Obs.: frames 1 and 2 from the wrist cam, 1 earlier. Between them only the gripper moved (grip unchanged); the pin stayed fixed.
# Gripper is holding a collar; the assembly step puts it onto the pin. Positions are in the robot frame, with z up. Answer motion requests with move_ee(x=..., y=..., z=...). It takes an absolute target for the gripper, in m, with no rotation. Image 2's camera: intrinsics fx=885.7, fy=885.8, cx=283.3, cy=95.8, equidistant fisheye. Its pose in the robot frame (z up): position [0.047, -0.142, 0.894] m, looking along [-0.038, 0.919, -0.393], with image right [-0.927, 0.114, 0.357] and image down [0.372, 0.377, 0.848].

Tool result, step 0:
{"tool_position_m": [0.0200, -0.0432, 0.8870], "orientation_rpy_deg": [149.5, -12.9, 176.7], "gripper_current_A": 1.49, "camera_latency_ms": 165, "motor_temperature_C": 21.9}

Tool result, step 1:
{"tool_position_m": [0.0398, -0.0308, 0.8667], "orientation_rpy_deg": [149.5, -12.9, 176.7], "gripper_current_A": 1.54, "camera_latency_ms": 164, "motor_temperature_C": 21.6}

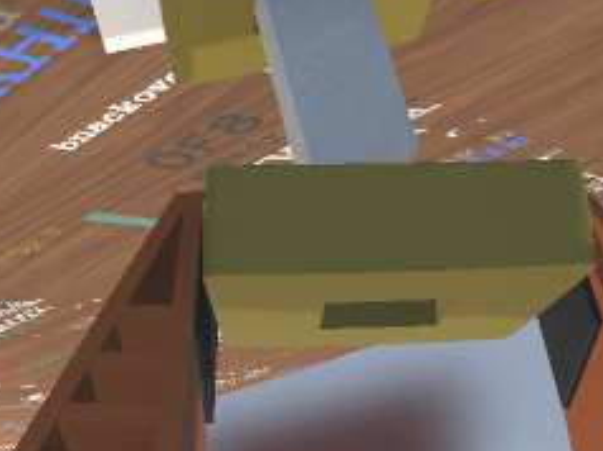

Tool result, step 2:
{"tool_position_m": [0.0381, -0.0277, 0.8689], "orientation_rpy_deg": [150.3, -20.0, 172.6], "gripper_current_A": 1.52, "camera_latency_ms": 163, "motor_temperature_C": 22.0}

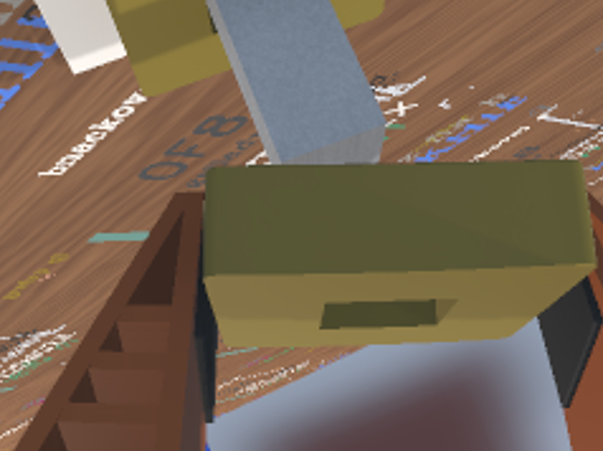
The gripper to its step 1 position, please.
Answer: move_ee(x=0.0398, y=-0.0308, z=0.8667)
